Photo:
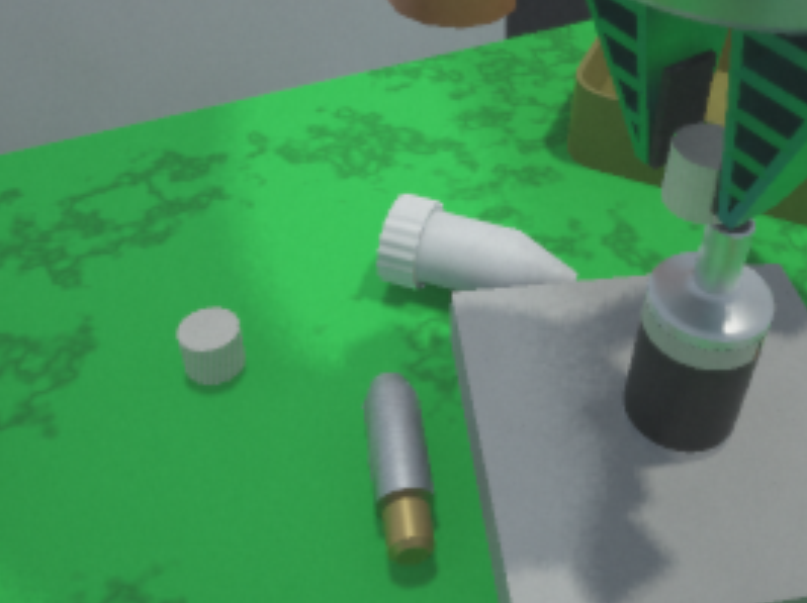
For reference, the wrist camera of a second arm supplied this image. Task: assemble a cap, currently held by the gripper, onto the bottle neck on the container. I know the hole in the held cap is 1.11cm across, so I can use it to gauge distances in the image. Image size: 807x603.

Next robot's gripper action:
Shift the cap 7.9 mm right. Then guide it straight on.
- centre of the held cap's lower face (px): (699, 199)
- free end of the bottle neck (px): (732, 221)
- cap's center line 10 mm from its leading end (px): (708, 163)
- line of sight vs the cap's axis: 53°
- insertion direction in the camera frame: [-0.08, 0.77, 0.63]
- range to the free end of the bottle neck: 20.3 cm
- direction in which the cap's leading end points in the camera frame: [-0.08, 0.77, 0.63]
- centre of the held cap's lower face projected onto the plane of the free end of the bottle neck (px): (696, 212)
